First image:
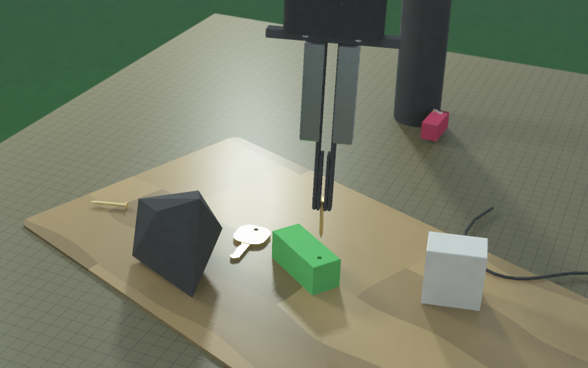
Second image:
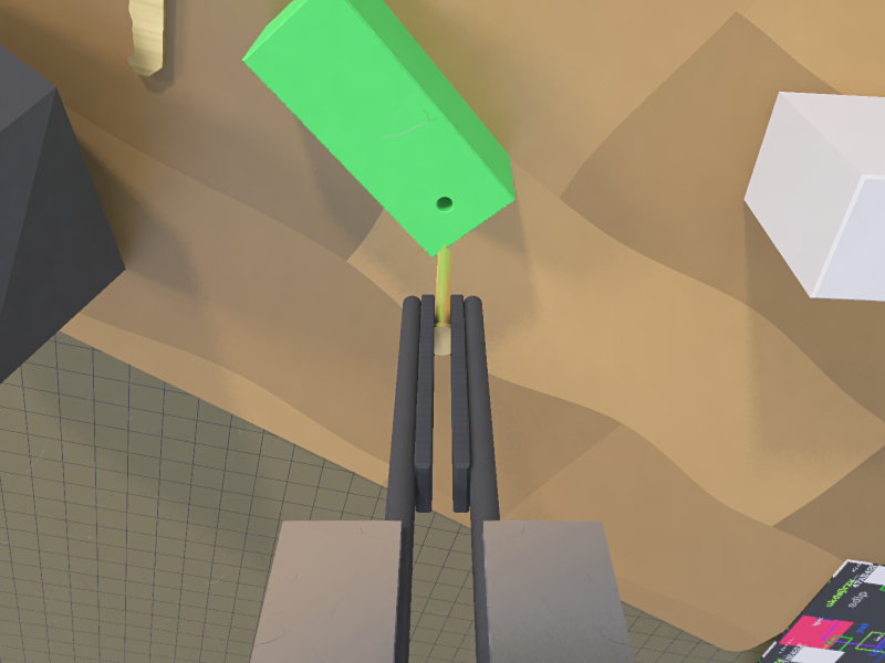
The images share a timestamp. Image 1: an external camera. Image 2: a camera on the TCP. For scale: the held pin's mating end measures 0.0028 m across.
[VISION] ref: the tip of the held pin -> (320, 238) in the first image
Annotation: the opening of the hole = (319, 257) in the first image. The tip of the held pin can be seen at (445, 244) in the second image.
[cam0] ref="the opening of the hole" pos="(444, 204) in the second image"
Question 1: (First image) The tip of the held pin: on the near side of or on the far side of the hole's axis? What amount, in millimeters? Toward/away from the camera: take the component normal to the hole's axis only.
0.3 mm to the near side
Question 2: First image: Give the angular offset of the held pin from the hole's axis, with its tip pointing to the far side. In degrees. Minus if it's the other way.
0
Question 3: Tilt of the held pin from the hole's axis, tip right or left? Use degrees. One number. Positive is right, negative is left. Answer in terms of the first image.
0
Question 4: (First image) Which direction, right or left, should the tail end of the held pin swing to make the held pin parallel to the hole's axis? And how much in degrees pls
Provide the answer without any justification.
0°
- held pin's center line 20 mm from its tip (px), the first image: (321, 213)
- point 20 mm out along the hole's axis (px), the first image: (320, 234)
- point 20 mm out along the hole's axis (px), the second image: (444, 251)
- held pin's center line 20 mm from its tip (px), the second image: (443, 301)
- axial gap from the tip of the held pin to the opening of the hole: 17.0 mm
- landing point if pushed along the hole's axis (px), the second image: (445, 205)
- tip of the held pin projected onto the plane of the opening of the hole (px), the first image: (319, 257)
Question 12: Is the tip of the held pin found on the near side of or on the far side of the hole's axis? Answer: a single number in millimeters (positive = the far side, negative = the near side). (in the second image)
0.2
